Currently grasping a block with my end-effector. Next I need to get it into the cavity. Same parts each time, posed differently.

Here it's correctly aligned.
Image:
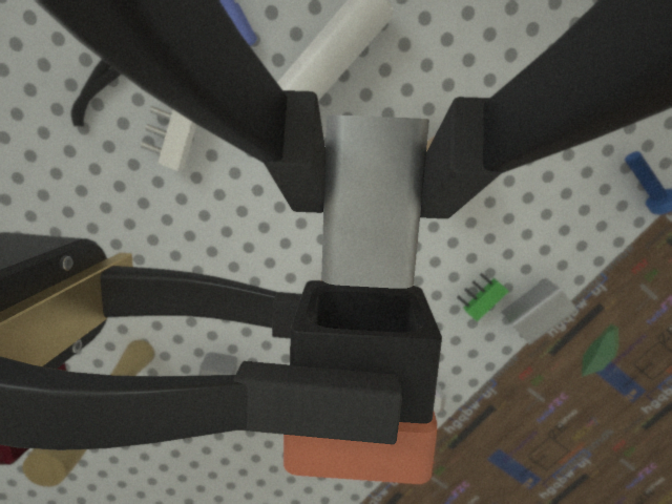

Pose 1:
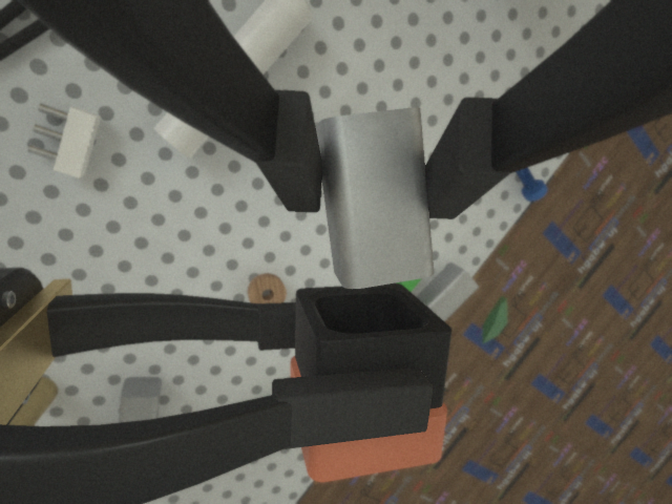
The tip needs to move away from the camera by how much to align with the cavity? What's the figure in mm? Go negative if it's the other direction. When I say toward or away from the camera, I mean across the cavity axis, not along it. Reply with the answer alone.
+7

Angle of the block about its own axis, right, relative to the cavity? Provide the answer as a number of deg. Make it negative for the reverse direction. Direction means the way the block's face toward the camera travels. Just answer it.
-6

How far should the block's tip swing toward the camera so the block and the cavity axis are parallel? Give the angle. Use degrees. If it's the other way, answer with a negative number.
-3
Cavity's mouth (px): x=367, y=307
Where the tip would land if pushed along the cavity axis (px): x=377, y=317

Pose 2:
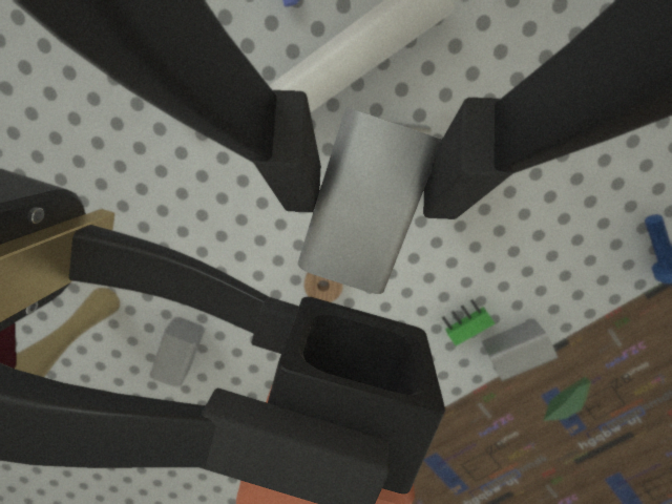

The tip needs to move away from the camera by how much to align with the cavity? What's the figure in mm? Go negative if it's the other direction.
-16

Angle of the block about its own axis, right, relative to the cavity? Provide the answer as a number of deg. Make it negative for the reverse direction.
0
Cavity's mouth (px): x=363, y=344
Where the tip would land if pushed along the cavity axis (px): x=331, y=304

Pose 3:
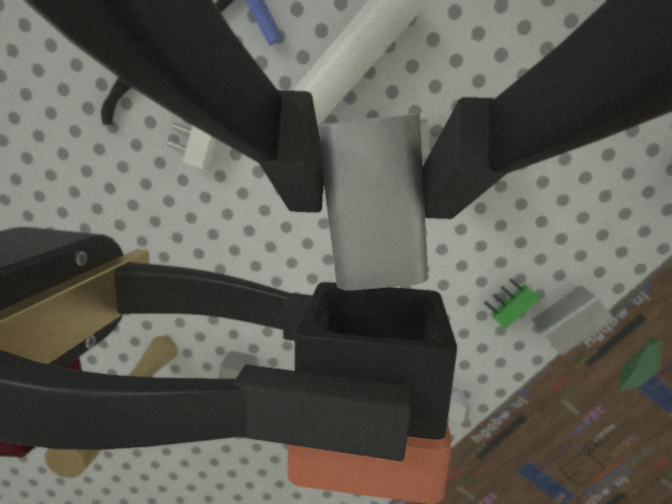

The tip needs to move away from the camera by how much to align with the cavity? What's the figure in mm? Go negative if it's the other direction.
-8

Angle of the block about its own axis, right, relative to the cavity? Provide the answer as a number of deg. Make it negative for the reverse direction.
+4

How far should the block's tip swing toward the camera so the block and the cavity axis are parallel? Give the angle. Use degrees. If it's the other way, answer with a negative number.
+3
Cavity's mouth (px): x=376, y=309
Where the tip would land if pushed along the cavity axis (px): x=378, y=299

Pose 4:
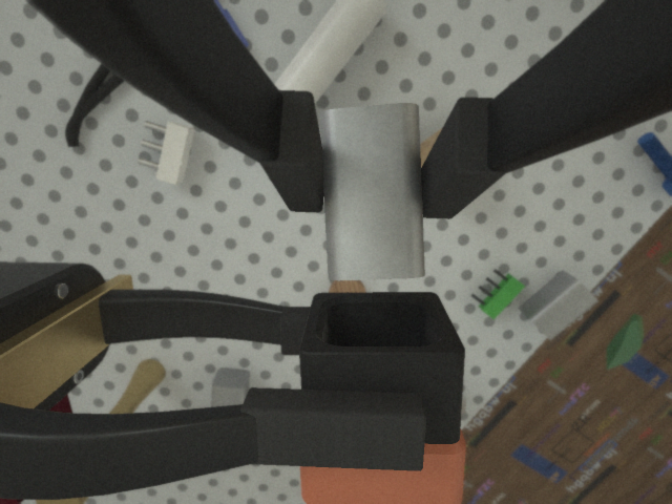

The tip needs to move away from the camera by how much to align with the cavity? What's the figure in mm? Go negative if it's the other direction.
-4

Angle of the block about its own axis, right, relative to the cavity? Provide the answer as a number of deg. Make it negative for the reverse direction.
-4

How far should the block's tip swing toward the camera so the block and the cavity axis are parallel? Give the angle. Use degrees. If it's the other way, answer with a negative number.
-12
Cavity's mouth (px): x=377, y=317
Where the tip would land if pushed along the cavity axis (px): x=376, y=311

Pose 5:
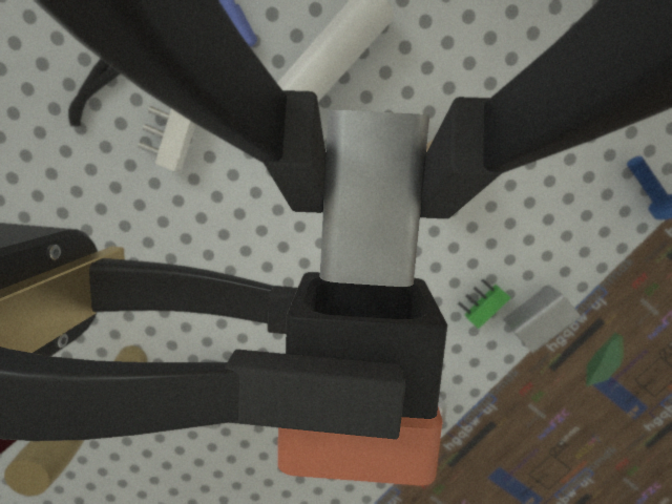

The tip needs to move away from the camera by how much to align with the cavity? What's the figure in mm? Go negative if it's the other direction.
-3

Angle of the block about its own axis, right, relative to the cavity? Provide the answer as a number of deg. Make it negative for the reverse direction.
0

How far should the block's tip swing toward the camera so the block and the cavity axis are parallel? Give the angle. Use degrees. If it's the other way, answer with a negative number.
-2
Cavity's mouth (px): x=365, y=294
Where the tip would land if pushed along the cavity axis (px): x=364, y=291

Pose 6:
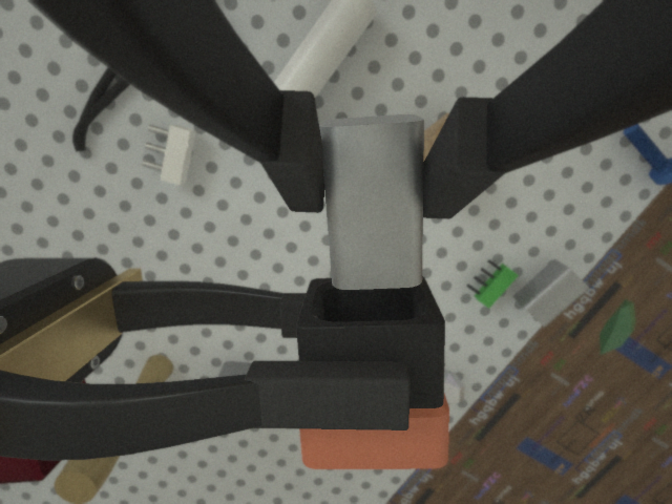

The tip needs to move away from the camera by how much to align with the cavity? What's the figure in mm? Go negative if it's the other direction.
0

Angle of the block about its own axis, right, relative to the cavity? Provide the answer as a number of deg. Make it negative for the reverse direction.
0

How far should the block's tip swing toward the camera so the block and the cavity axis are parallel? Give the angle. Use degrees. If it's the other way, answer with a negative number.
+6
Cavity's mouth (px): x=368, y=297
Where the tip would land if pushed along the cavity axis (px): x=376, y=297

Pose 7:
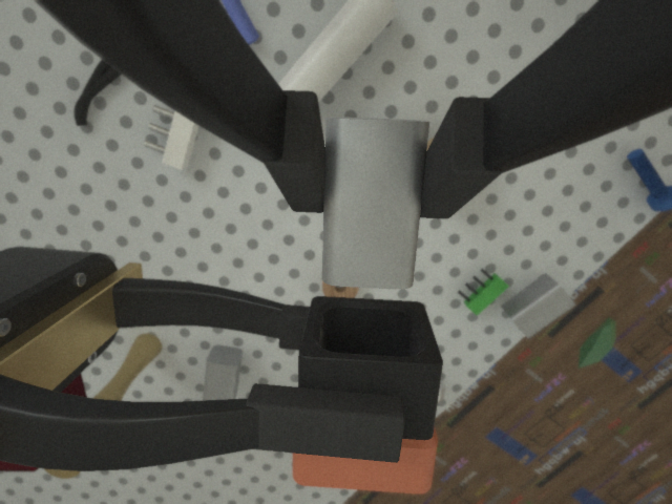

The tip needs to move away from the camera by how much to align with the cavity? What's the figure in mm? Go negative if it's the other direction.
+1

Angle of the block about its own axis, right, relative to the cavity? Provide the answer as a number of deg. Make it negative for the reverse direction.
0

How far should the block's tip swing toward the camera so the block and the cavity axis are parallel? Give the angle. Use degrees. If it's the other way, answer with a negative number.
0
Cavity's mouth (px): x=369, y=325
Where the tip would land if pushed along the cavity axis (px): x=363, y=326
